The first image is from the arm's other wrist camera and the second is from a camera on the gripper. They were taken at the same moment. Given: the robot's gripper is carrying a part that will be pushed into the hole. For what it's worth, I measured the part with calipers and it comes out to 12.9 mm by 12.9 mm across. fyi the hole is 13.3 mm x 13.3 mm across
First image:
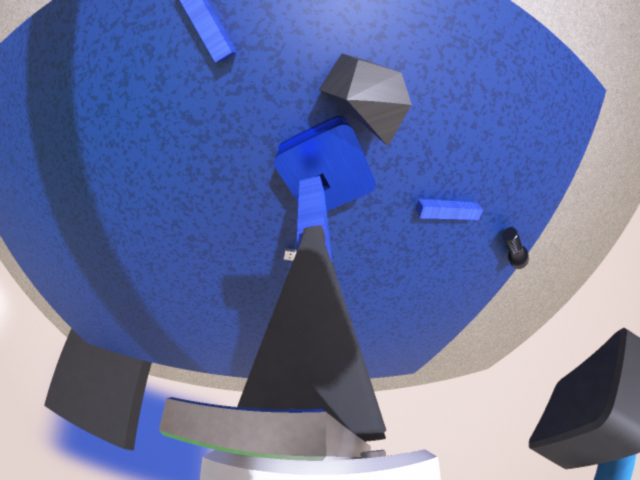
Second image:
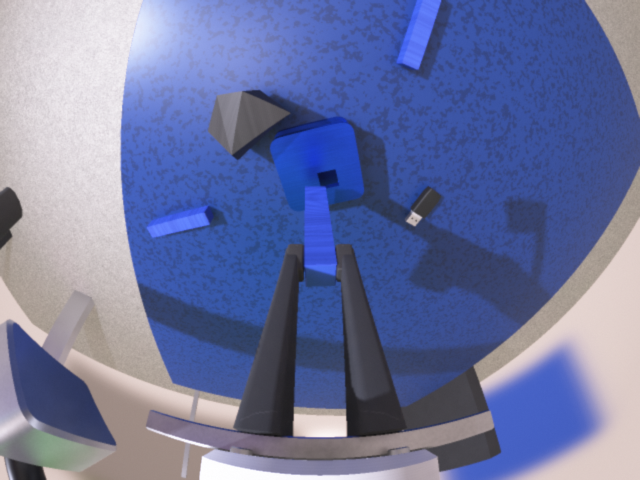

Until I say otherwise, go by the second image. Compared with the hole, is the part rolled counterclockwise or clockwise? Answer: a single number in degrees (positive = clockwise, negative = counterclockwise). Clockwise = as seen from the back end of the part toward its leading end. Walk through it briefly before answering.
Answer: Across its leading end, its midline runs from [305, 195] to [324, 194]
Matched to the hole, that would run from [306, 197] to [324, 193]
So it's rolled about 13° clockwise
So: 13
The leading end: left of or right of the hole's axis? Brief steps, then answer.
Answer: Leading end at [315, 195], hole at [328, 179]
Gap along the axis ≈ 18.9 mm
Pushed straight in, it lands at [314, 183]
Its miss has a component of 14.0 px left
Scale that way ≈ 1.42 px/mm
Offset = 14.0 / 1.42 = 9.9 mm
So: left
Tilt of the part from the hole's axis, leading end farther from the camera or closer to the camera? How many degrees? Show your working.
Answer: If it were straight, the part would be seen about 27° from end-on
It's seen about 27° from end-on
Its back end leans 27 - 27 = 0°
So: 0 degrees
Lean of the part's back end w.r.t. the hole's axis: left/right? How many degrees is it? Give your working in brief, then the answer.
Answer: Leading end at [315, 195]
50 mm back along its center line: [318, 243]
If it were straight, that would be at [317, 242]
The difference has a component of 0.5 px right
At about 2.1 px/mm, that's 0.5 / 2.1 = 0.2 mm
Its back end leans asin(0.2 / 50) = 0° that way
So: 0 degrees
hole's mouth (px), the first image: [318, 184]
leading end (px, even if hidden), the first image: [312, 186]
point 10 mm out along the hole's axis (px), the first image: [319, 191]
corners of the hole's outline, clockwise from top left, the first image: [306, 180], [322, 173], [330, 187], [314, 195]
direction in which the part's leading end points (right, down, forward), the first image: [-0.04, -0.66, 0.75]
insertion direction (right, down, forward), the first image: [-0.05, -0.66, 0.75]
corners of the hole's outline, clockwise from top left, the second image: [316, 173], [335, 169], [339, 185], [321, 189]
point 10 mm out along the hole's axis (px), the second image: [329, 185]
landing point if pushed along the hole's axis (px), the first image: [311, 173]
